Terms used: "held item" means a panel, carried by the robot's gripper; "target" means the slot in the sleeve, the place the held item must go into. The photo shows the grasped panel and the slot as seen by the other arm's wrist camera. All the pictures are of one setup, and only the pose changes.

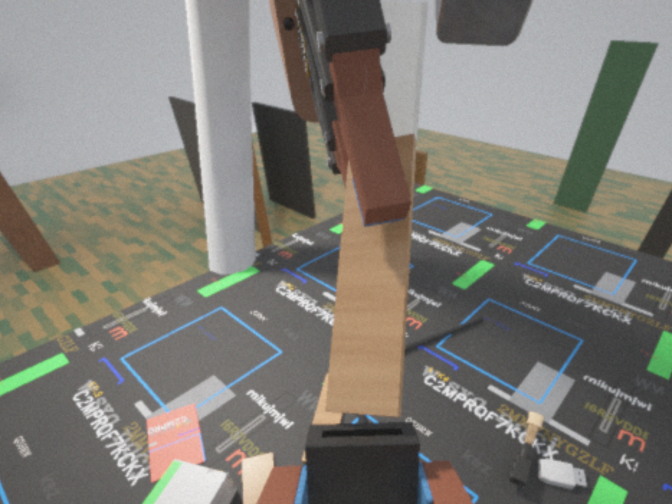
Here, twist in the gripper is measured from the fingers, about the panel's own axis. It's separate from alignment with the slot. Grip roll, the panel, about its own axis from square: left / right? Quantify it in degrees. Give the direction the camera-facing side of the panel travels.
23° left

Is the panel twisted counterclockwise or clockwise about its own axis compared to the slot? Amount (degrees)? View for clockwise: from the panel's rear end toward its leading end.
23° clockwise

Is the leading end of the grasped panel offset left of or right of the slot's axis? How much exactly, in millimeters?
0.0 mm
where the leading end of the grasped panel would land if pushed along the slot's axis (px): (362, 425)
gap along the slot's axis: 3.8 mm

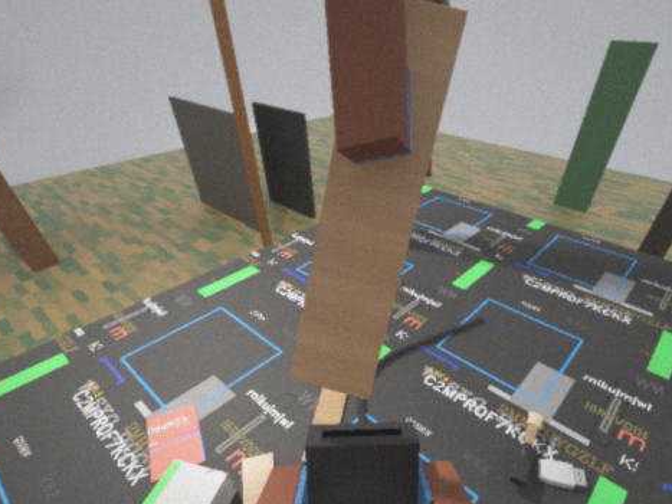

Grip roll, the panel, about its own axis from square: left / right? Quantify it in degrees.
18° right

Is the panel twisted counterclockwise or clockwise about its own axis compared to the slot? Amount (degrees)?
9° clockwise

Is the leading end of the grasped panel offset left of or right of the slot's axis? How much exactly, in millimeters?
9.5 mm left
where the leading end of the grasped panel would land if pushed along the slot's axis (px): (331, 430)
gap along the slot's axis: 14.3 mm

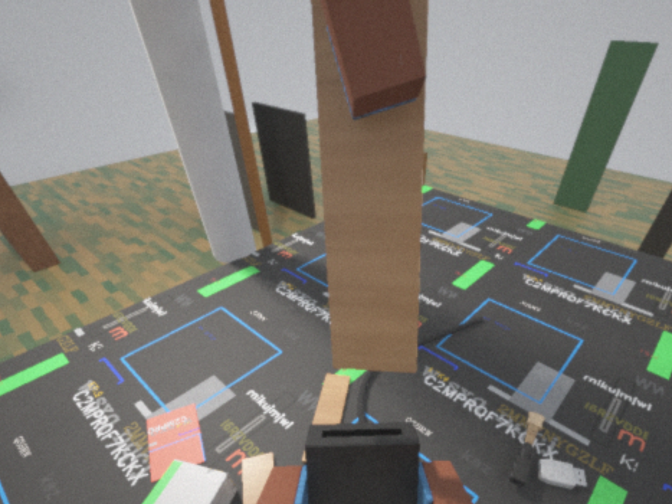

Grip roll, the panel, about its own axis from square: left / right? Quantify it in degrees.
13° left

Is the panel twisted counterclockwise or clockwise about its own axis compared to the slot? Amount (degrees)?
12° clockwise

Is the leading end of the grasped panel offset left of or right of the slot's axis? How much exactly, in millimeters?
3.8 mm right
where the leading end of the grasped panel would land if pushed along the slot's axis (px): (374, 431)
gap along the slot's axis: 20.7 mm

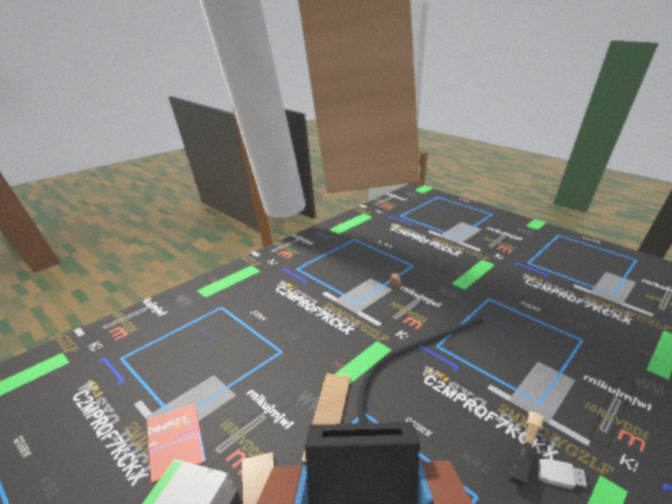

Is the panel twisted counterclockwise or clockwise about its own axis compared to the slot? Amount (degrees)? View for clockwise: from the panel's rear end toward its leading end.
12° clockwise

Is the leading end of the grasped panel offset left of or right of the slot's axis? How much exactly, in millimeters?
3.4 mm right
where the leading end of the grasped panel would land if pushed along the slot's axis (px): (373, 428)
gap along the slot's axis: 69.7 mm

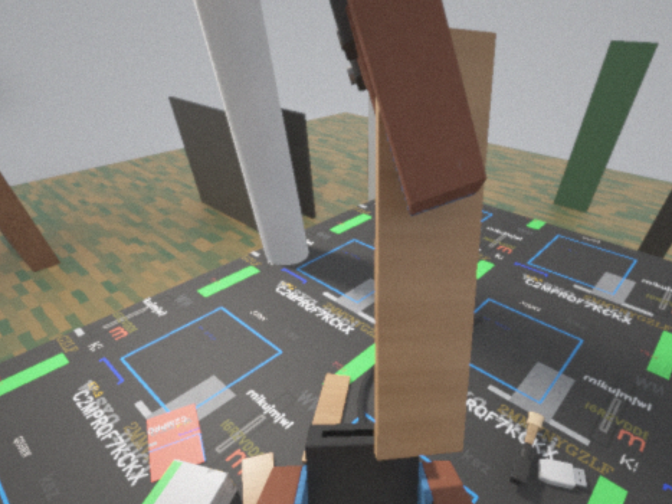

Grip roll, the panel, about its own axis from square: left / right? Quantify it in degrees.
15° right

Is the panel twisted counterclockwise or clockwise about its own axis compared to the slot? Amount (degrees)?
7° counterclockwise

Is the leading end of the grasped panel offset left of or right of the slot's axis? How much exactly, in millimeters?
16.5 mm right
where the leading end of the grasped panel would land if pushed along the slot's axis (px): (418, 452)
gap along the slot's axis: 0.2 mm
